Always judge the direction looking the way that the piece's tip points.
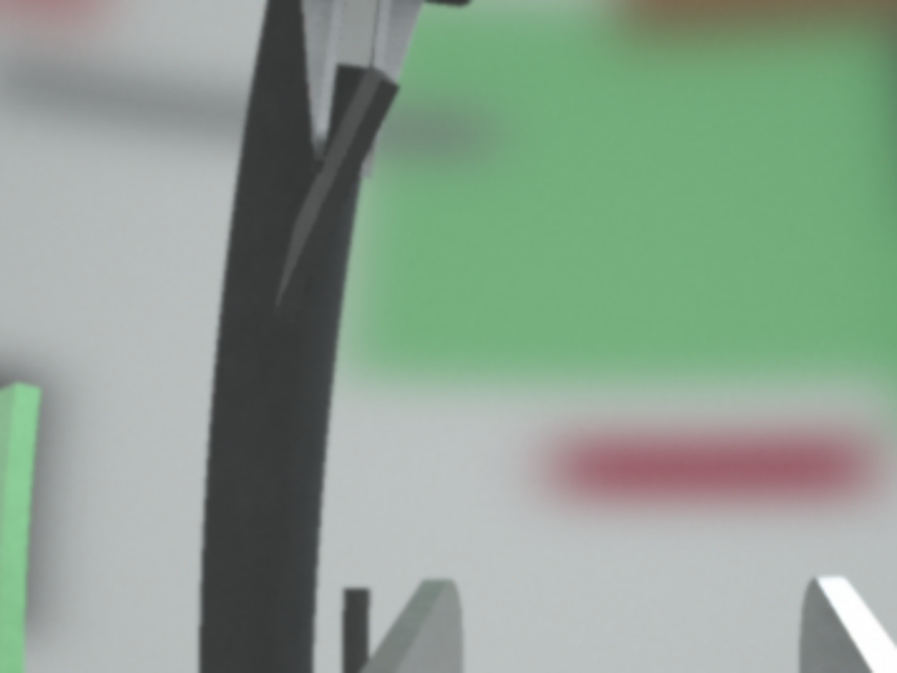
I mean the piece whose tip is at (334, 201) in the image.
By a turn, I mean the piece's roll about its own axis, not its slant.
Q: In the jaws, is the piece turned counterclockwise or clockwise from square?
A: counterclockwise
